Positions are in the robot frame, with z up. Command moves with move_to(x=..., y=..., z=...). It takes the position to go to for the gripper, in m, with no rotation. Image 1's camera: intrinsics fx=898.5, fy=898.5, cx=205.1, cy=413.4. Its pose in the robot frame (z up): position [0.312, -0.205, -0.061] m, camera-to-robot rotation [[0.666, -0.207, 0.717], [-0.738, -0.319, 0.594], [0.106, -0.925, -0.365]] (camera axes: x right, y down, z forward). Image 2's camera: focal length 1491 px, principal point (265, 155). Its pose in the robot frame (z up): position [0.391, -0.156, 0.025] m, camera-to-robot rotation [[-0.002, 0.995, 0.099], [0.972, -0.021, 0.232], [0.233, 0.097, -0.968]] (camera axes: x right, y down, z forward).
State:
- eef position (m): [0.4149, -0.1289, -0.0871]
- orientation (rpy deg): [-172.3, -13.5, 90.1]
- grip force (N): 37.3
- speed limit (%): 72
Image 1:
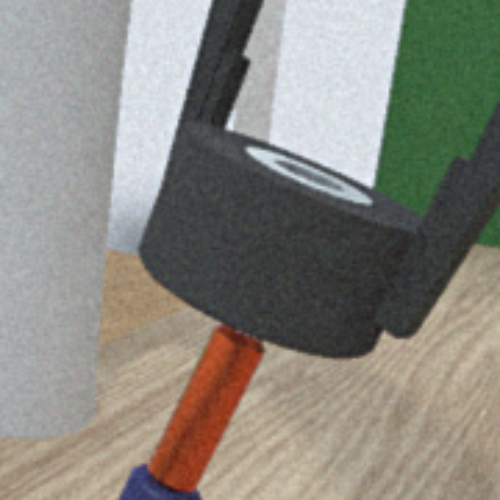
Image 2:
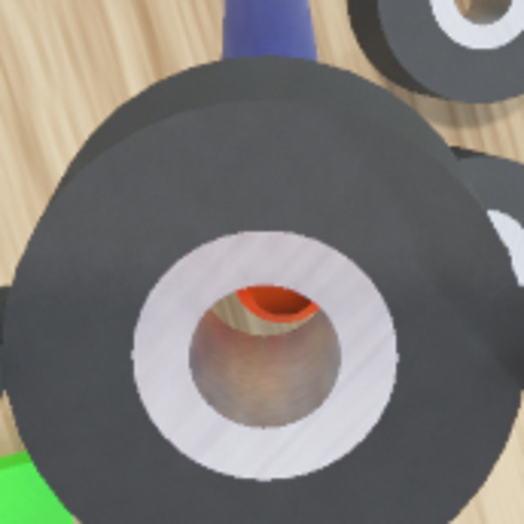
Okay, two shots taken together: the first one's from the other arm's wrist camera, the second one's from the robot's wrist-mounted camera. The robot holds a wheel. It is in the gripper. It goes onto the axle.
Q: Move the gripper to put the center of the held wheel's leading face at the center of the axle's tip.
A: move_to(x=0.4170, y=-0.1258, z=-0.0931)
